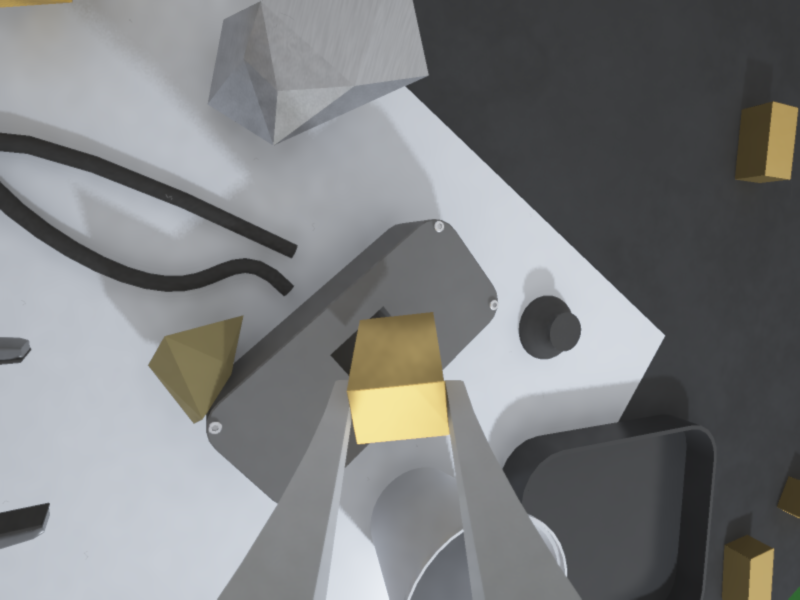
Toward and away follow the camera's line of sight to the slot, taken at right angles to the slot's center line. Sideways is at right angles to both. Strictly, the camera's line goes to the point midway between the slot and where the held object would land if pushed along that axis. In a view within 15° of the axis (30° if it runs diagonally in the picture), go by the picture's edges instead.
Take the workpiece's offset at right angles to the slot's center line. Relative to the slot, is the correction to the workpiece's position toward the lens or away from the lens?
Toward the lens
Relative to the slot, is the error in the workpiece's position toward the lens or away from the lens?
Away from the lens
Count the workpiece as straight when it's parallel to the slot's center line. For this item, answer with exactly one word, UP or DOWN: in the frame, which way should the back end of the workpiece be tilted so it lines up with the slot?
UP
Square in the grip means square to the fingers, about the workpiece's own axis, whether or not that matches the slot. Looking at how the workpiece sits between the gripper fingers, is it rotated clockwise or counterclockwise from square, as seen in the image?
Counterclockwise
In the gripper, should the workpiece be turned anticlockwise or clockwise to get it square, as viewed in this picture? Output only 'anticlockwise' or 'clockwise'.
clockwise
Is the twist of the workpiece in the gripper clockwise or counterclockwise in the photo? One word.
counterclockwise
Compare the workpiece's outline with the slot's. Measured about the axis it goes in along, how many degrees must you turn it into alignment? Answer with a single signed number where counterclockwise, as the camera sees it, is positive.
+29 degrees
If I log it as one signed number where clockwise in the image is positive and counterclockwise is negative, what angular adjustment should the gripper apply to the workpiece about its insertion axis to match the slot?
-29°
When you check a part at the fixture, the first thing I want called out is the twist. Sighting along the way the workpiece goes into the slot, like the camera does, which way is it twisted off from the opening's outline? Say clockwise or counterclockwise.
clockwise
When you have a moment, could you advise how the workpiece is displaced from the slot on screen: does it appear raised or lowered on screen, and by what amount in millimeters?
Raised, 7.9 mm
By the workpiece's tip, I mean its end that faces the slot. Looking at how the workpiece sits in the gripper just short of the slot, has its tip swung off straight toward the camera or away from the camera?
Its tip has swung 11° away from the camera.
